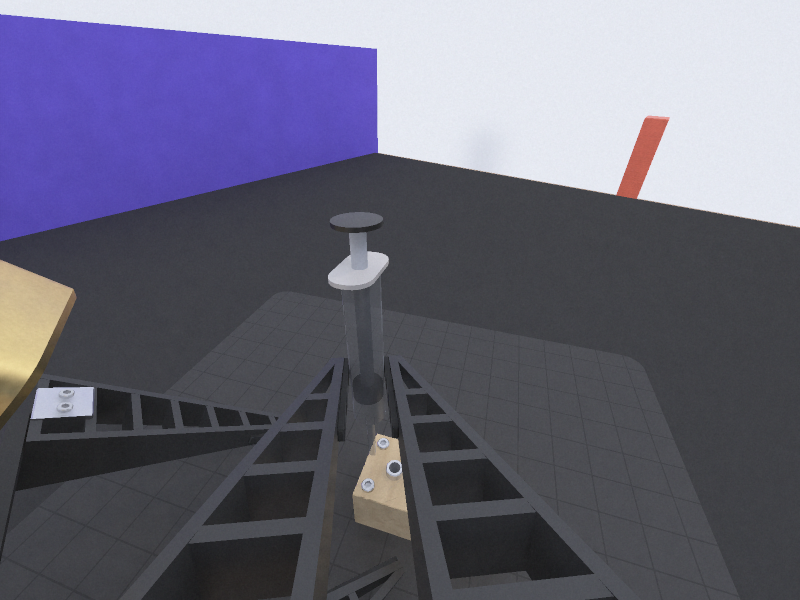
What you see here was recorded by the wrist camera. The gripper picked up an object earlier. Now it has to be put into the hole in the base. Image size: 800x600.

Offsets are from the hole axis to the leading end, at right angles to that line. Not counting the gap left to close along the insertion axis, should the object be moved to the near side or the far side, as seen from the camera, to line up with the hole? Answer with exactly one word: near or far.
far
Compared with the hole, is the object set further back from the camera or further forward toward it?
Further forward
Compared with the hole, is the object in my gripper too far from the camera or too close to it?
It's too close to the camera.
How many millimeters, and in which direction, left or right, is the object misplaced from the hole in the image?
10.0 mm, left
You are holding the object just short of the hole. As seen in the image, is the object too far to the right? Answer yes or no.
No
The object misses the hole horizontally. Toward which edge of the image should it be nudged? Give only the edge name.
right
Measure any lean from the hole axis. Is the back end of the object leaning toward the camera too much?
No
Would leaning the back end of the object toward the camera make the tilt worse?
No
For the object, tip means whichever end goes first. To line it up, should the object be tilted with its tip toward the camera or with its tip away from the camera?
Tilt it 4° with its tip away from the camera.
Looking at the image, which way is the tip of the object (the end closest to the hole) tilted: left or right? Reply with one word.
right
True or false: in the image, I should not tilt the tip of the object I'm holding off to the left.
False
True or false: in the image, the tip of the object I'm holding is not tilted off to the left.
True
